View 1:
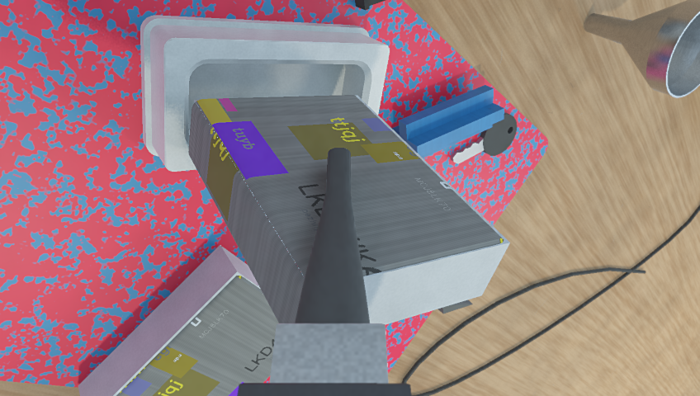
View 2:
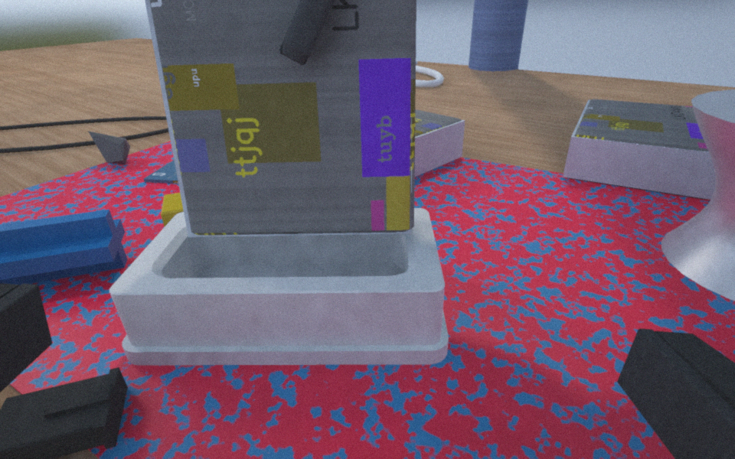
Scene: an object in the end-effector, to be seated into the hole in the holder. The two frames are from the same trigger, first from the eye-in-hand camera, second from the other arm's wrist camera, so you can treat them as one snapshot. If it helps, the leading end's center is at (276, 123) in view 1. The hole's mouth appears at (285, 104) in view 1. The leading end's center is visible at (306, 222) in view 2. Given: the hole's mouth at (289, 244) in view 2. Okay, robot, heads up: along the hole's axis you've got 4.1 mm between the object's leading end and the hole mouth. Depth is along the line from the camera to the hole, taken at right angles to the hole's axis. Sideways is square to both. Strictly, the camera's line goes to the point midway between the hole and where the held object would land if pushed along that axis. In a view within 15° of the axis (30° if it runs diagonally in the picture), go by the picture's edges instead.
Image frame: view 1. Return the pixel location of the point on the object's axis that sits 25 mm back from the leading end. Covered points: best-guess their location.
(307, 163)

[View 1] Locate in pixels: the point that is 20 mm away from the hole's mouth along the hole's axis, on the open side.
(310, 125)

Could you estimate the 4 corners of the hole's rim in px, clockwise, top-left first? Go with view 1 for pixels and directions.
(191, 65), (370, 65), (358, 136), (189, 148)

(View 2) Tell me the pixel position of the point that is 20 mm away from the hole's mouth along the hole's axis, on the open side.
(280, 180)

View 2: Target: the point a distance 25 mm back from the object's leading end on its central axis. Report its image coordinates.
(299, 137)

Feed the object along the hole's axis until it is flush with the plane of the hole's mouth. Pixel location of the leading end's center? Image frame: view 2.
(308, 234)

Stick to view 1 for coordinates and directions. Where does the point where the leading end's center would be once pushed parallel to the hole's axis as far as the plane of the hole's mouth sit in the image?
(272, 119)

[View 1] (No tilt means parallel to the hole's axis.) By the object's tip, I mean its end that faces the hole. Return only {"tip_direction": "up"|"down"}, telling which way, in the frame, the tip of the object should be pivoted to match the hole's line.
{"tip_direction": "down"}

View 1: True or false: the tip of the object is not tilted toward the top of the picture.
False

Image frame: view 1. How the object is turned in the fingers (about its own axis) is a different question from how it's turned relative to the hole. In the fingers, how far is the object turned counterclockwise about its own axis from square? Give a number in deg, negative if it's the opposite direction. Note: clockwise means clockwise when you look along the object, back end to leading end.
-16

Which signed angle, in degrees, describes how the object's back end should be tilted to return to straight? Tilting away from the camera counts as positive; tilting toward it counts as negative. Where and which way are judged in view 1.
-6°

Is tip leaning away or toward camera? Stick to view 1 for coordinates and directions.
toward

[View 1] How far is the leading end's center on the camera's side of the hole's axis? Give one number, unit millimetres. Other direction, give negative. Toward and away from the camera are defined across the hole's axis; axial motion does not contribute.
0
